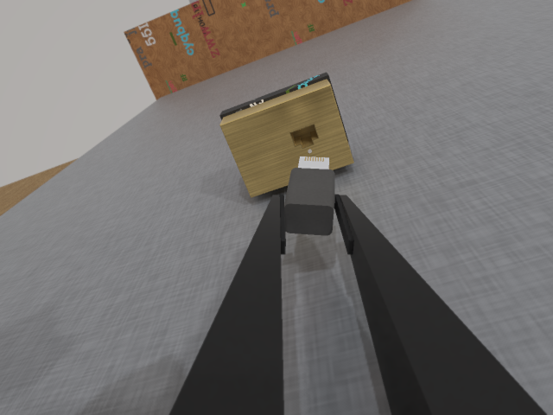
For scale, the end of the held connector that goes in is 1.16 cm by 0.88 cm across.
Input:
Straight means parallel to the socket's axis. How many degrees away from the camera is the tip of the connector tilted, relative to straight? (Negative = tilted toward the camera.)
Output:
-4.3°
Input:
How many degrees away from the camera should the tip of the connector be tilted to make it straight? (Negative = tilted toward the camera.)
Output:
4.3°
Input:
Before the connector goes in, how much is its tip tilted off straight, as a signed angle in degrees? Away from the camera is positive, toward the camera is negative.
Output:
-4.3°
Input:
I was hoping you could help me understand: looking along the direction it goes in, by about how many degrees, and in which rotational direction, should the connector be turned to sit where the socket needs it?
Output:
20.1° counterclockwise
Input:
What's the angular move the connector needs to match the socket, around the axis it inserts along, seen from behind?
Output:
20.1 degrees counterclockwise
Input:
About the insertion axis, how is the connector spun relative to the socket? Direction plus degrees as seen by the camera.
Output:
CW 20.1°
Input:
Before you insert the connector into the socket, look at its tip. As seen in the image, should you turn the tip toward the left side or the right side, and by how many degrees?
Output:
The left side, 8.4 degrees
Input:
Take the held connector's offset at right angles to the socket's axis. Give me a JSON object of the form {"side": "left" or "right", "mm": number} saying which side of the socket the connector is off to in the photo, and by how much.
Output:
{"side": "right", "mm": 1}
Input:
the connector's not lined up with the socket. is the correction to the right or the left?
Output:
to the left
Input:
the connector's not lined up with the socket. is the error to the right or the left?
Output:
to the right
